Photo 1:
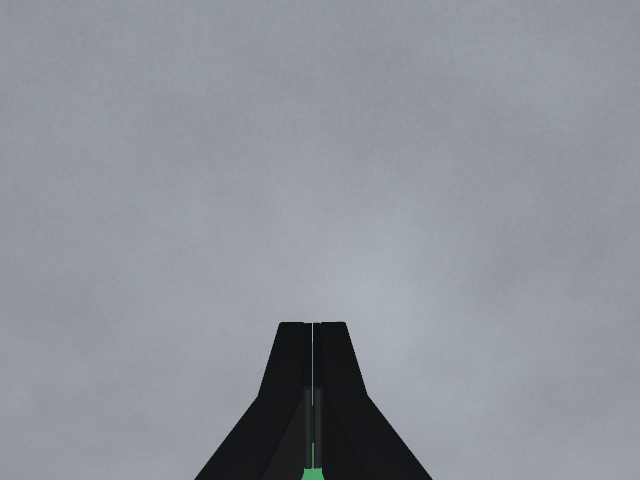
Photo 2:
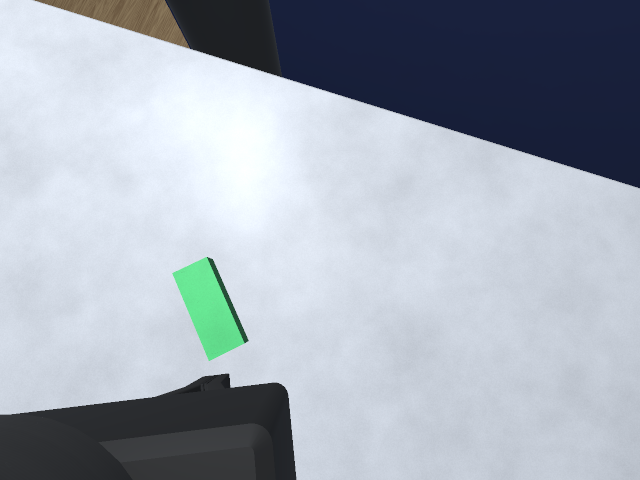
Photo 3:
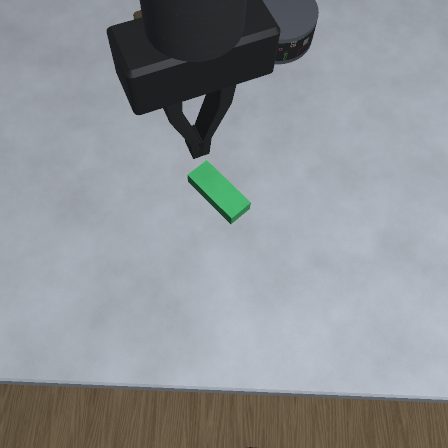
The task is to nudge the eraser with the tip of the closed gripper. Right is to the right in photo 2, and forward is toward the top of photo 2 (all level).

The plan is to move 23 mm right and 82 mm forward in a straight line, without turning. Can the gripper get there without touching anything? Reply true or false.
false
